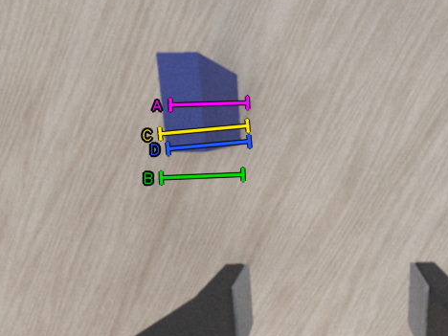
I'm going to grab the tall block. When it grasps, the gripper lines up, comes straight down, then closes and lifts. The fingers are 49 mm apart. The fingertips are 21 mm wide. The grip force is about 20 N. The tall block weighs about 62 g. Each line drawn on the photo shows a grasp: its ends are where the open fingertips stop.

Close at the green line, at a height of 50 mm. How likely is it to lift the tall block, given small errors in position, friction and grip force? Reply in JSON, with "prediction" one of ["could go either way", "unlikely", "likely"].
{"prediction": "unlikely"}
